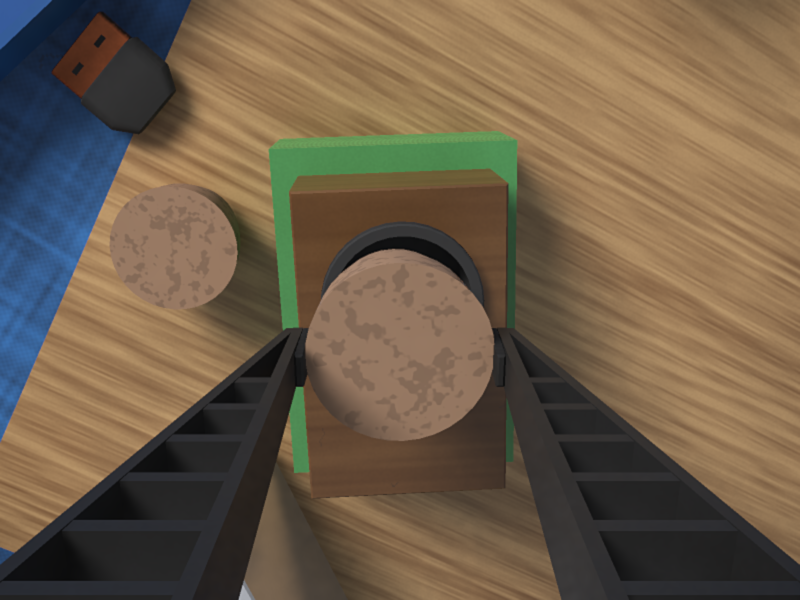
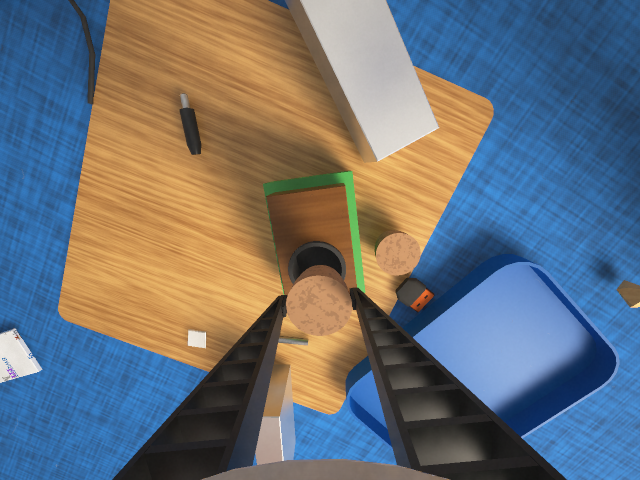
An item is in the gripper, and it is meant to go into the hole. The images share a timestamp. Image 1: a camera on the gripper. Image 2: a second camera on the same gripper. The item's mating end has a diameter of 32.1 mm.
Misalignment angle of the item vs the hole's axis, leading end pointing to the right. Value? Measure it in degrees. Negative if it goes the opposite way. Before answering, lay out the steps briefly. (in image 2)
Leading end at [320, 286]
20 mm back along its center line: [319, 302]
If it were straight, that would be at [319, 302]
The difference has a component of 0.0 px to the left
At about 1.9 px/mm, that's 0.0 / 1.9 = 0.0 mm
Its back end leans asin(0.0 / 20) = 0° that way
So: 0
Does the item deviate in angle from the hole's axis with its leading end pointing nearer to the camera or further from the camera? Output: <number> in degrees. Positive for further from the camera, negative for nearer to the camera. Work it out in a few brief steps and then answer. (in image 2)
If it were straight, the item would be seen about 24° from end-on
It's seen about 24° from end-on
Its back end leans 24 - 24 = 0°
So: 0
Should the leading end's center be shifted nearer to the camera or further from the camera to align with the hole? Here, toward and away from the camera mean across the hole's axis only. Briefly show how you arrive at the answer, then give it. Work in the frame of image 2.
Image 2: leading end at [320, 286], hole at [317, 270]
Image 1: leading end at [394, 313], hole at [402, 304]
Let g be the gap along the axis, d the offset away from image 2's camera, and s the offset to the right in image 2
s ≈ 3.3 mm
In image 2 it looks 9.3 mm out along the axis: 0.36 g + 0.93 d - 0.02 s = 9.3
In image 1 it looks 1.4 mm out along the axis: 0.3 g - 0.89 d - 0.35 s = 1.4
Solving: g = 17.9 mm, d = 3.2 mm
So: nearer
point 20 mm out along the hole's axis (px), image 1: [407, 333]
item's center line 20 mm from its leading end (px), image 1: [399, 346]
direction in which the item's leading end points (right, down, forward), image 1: [-0.05, -0.29, 0.96]
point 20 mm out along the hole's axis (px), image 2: [315, 282]
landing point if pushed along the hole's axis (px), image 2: [321, 275]
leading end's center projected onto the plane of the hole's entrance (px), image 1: [391, 289]
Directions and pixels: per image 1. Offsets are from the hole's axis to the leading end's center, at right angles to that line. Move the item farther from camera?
Yes
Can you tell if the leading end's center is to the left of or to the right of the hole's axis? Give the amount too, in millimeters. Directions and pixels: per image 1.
left, 2.0 mm
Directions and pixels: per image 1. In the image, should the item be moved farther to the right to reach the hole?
Yes
